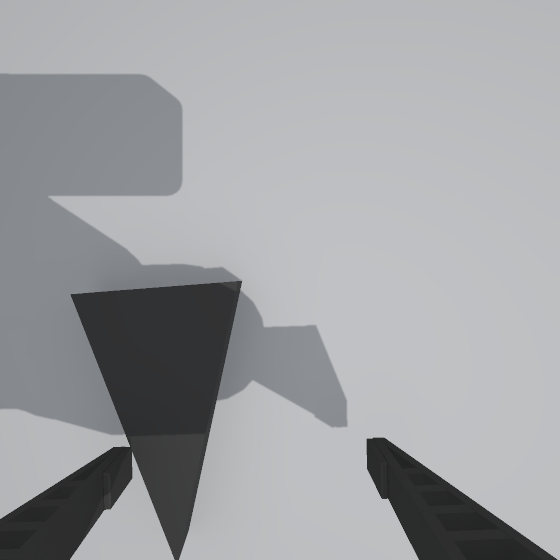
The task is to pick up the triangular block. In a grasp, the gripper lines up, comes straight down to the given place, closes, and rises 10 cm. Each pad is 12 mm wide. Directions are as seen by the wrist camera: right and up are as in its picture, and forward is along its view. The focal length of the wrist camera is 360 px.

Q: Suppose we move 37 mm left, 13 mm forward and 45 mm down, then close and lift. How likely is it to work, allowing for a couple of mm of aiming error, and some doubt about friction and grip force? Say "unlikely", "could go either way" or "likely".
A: could go either way

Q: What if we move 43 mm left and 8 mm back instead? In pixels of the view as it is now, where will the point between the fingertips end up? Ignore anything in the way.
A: (124, 469)

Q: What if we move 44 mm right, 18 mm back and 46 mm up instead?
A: (383, 341)

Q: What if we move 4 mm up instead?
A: (250, 447)

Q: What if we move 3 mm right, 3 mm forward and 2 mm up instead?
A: (259, 447)

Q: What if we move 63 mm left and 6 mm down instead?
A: (80, 475)
